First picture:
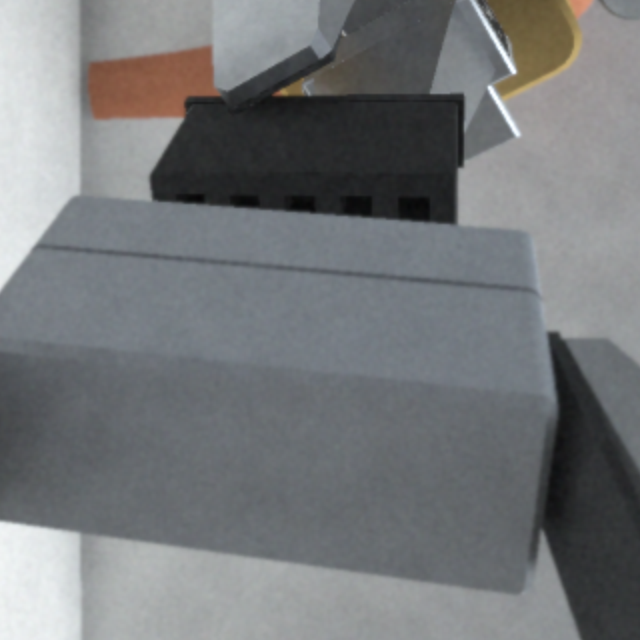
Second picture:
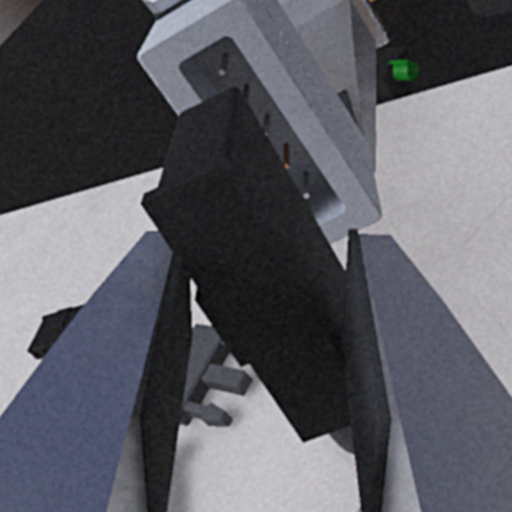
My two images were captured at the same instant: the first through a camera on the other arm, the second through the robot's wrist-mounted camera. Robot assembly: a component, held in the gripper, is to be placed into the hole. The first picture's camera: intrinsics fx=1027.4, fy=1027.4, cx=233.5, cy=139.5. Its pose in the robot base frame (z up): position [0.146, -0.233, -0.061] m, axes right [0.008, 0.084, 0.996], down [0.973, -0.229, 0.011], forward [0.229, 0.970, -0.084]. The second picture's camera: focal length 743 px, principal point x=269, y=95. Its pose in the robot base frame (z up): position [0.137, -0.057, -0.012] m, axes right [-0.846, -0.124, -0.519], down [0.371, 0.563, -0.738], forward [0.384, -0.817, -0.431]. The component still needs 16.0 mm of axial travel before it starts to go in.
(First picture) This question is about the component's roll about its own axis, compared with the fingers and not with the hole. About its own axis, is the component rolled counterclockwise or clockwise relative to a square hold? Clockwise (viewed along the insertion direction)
Counterclockwise

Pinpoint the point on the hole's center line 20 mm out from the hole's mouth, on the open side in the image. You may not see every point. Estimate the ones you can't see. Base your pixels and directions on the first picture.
x=316, y=198

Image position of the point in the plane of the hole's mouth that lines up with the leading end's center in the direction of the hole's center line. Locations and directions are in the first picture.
x=276, y=287

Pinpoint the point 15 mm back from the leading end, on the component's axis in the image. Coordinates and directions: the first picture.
x=317, y=150

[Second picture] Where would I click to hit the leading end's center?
x=270, y=203

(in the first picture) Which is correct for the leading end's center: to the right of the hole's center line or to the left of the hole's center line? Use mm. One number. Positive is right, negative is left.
-1

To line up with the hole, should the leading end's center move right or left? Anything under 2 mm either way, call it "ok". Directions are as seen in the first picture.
ok

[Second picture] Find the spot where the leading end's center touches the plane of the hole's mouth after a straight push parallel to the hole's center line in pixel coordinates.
x=273, y=145

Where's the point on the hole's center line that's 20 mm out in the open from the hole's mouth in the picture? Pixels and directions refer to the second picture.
x=259, y=215

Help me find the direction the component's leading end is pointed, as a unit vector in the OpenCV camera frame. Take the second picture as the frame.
[0.02, -0.39, 0.92]

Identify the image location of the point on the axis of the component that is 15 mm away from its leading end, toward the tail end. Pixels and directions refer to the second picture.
x=267, y=275

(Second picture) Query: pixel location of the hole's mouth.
x=265, y=140

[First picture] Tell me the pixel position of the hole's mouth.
x=290, y=294

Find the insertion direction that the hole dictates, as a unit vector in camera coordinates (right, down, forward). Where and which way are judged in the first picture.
[-0.19, 0.39, -0.90]

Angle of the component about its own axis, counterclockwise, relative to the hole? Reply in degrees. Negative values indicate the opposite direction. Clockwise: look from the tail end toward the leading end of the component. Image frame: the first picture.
-4

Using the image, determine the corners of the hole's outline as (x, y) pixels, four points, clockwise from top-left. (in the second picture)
x=175, y=64, x=229, y=33, x=347, y=211, x=297, y=236

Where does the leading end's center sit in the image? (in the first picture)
x=300, y=209

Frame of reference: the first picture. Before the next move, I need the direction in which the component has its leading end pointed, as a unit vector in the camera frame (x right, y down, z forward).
[-0.19, 0.41, -0.89]
